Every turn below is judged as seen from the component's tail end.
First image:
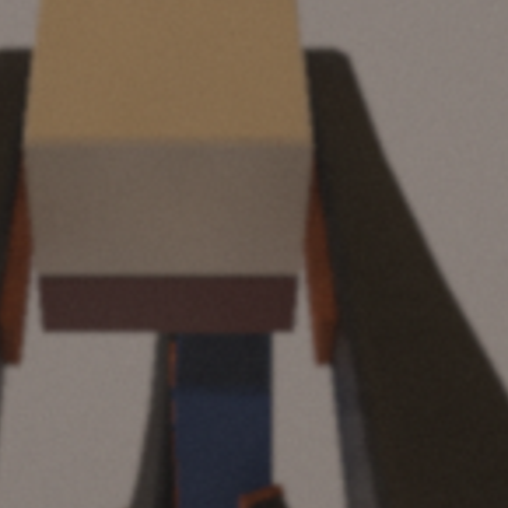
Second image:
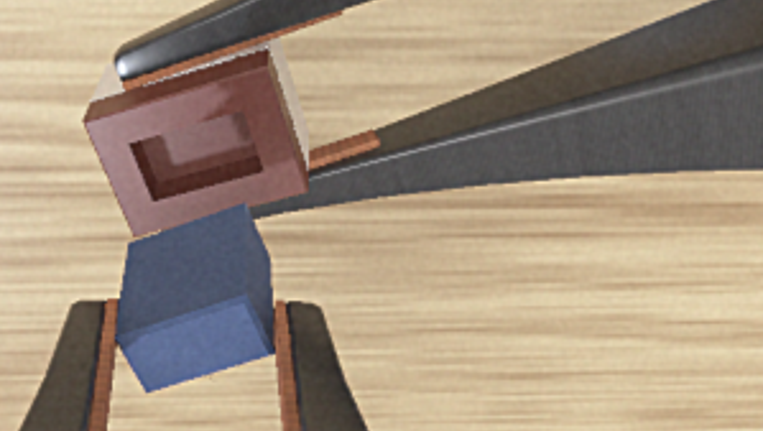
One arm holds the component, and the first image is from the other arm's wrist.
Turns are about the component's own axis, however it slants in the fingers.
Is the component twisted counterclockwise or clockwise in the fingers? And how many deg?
24° counterclockwise
